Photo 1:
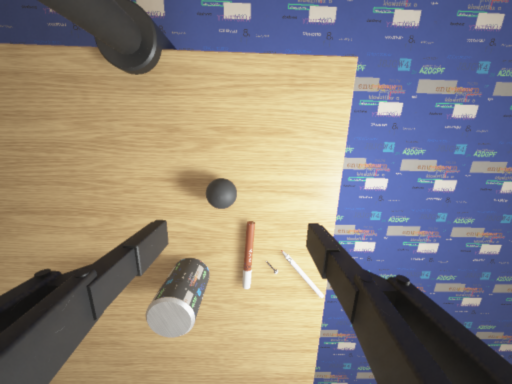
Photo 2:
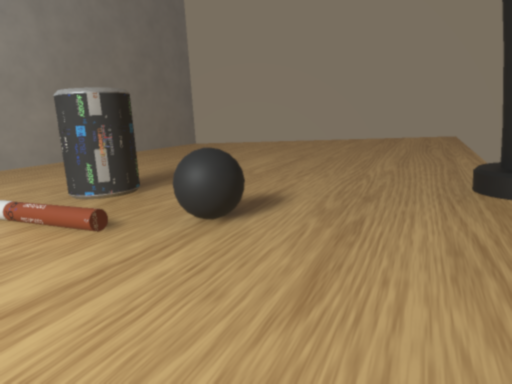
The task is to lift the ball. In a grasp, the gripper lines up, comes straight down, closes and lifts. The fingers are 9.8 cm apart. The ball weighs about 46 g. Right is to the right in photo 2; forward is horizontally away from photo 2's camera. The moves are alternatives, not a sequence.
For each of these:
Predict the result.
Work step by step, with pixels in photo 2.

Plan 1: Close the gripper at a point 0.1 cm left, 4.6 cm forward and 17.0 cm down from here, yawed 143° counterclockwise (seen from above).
Open fingertips: (139, 159) and (267, 147)
Their height above the table: 4.9 cm
Way in: clear.
The fingers overlap it by 0.4 cm from their tips.
They meet a corner or a slope.
That's too steep for friction to hold.
Answer: It slips out of the fingers as they lift.

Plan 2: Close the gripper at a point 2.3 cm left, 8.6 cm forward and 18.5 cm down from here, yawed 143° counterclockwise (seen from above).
Open fingertips: (129, 174) and (241, 162)
Their height above the table: 3.4 cm
Way in: clear.
Between the pads: nothing. They close 1.0 cm to the side of it.
Answer: The fingers miss it, and close on air.

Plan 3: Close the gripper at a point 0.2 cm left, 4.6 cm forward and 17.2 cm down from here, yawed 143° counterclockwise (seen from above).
Open fingertips: (138, 163) and (265, 150)
Their height above the table: 4.7 cm
Way in: clear.
The fingers overlap it by 0.6 cm from their tips.
They meet a corner or a slope.
That's too steep for friction to hold.
Answer: It slips out of the fingers as they lift.
